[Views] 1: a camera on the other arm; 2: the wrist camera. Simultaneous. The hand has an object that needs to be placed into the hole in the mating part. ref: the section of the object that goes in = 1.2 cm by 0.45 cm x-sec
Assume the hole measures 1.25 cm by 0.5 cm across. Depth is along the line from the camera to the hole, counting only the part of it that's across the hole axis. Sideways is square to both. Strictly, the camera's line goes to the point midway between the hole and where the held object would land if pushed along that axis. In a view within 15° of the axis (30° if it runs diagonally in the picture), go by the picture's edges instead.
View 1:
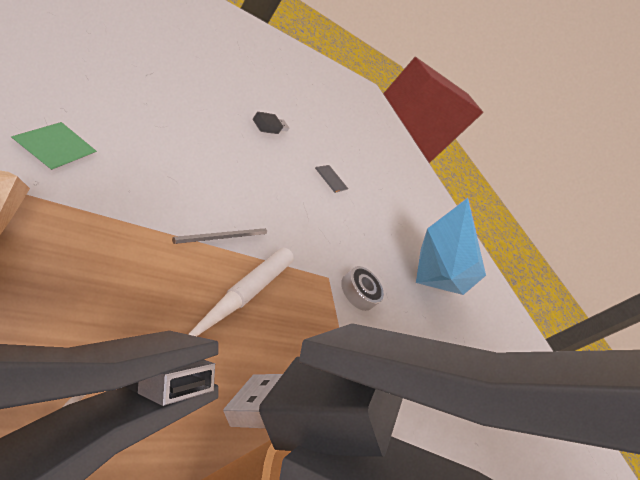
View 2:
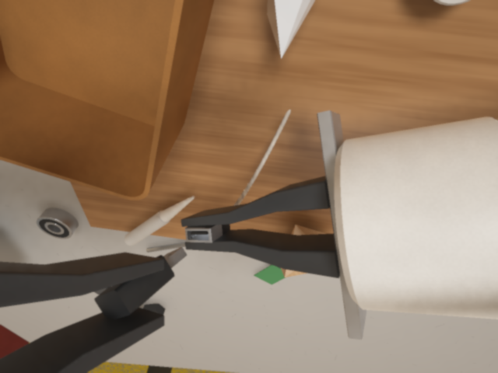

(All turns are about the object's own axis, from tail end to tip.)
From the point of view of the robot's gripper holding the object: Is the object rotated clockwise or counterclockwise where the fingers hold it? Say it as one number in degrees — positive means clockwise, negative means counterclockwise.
-24
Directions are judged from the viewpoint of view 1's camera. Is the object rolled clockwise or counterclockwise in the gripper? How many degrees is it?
24 deg counterclockwise
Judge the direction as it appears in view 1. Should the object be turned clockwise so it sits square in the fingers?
yes
